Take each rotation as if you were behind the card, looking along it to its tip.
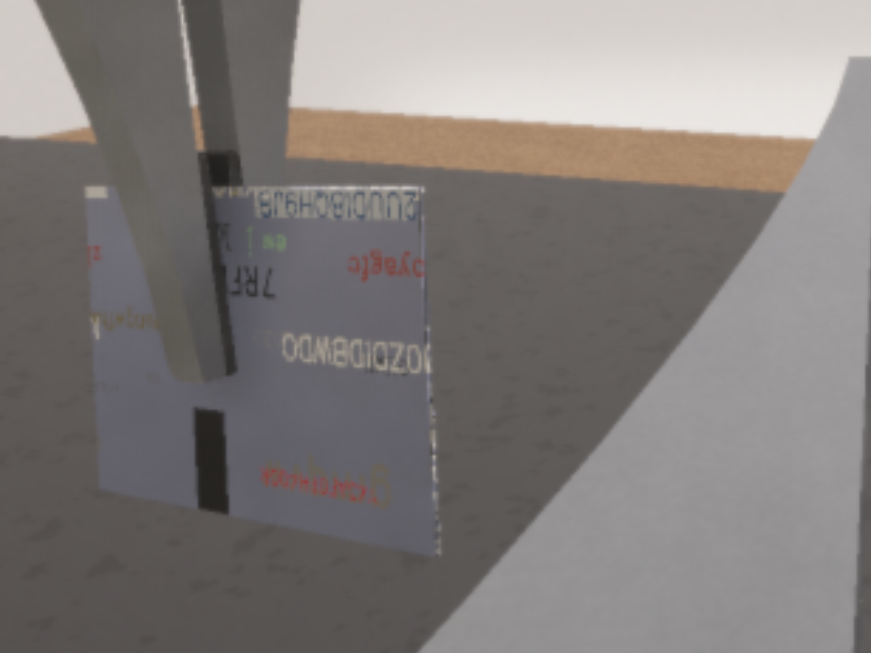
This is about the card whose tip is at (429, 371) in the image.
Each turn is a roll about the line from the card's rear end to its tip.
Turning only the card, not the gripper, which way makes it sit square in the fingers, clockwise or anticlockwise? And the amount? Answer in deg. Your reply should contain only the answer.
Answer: 5 degrees clockwise
